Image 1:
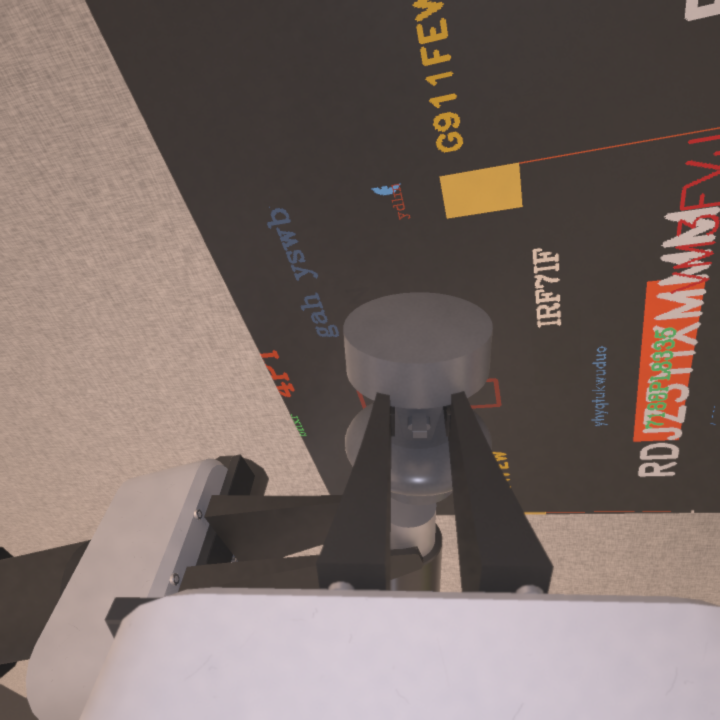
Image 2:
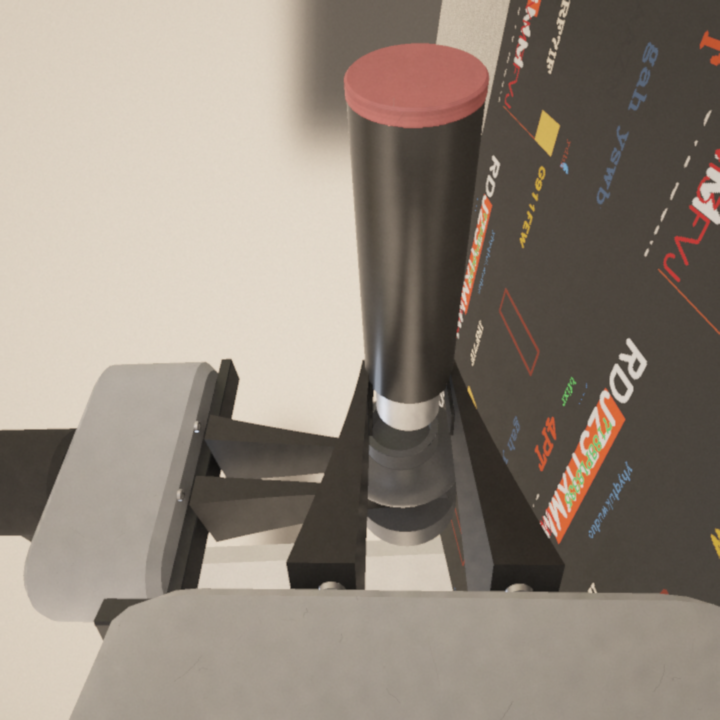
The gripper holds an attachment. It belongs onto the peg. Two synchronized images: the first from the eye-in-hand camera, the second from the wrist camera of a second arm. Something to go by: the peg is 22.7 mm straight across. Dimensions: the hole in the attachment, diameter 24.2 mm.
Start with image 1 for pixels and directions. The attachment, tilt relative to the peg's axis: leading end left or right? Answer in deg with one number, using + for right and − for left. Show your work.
Leading end at (417, 476)
50 mm back along its center line: (417, 364)
If it were straight, that would be at (418, 369)
The difference has a component of 1.7 px left
At about 3.05 px/mm, that's 1.7 / 3.05 = 0.6 mm
Its rear end leans asin(0.6 / 50) = 1° that way, so its leading end points right
=> 1
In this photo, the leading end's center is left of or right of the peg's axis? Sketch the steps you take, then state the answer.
Leading end at (417, 476), peg at (407, 504)
Gap along the axis ≈ 19.1 mm
Pushed straight on, it lands at (417, 510)
Its miss has a component of 9.5 px right
Scale that way ≈ 2.52 px/mm
Offset = 9.5 / 2.52 = 3.8 mm
=> right
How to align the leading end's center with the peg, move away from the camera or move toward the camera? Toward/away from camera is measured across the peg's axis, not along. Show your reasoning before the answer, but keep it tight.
Image 1: leading end at (417, 476), peg at (407, 504)
Image 2: leading end at (399, 423), peg at (407, 403)
Let g be the gap along the axis, d the offset away from image 1's camera, and s the offset to the right in image 1
s ≈ 3.8 mm
In image 1 it looks 10.5 mm out along the axis: 0.65 g + 0.76 d - 0.01 s = 10.5
In image 2 it looks -2.9 mm across the axis (right is positive): 1.0 d - 0.07 s = -2.9
Solving: g = 19.3 mm, d = -2.6 mm
=> away
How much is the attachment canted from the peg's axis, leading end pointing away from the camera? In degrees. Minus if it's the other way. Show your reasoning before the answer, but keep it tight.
If it were straight, the attachment would be seen about 44° from end-on
It's seen about 47° from end-on
Its rear end leans 47 - 44 = 3° away from the camera, so its leading end points toward the camera
=> -3
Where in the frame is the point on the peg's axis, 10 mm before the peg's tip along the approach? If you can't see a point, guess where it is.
(407, 487)
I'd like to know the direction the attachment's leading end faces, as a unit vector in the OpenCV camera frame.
[0.06, 0.85, 0.53]
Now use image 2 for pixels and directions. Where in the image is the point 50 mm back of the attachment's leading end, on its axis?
(405, 483)
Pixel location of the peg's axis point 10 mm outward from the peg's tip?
(407, 419)
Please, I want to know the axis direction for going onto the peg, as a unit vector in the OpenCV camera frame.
[-0.05, -0.63, -0.77]
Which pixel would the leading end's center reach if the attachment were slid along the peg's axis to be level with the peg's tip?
(400, 395)
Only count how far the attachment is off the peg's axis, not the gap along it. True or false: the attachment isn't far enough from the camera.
False
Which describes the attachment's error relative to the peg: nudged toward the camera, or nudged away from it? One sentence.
It's nudged away from the camera.
